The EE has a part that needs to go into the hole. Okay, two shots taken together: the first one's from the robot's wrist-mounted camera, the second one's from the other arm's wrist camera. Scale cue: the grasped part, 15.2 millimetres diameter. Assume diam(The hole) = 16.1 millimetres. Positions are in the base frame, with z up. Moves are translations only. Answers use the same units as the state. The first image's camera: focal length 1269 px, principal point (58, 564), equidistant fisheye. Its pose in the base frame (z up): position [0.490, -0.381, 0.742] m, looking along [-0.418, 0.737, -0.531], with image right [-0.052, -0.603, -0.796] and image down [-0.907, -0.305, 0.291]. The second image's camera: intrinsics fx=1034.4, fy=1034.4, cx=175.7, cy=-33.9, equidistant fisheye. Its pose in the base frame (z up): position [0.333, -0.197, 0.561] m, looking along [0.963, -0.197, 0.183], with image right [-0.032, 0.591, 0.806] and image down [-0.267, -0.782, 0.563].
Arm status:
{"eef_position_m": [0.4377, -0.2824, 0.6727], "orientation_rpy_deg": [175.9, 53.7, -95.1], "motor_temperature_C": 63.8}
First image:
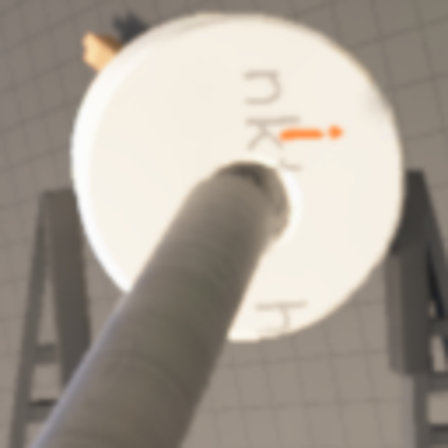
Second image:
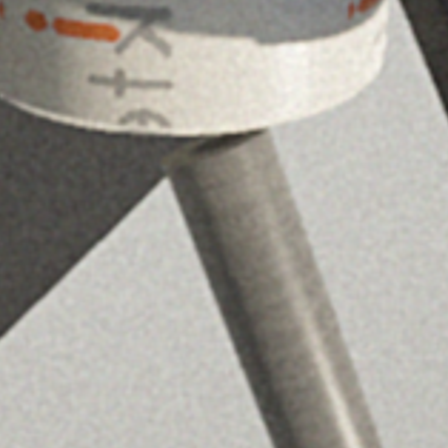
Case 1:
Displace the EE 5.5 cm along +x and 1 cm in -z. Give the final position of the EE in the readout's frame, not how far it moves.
[0.4927, -0.2824, 0.6627]
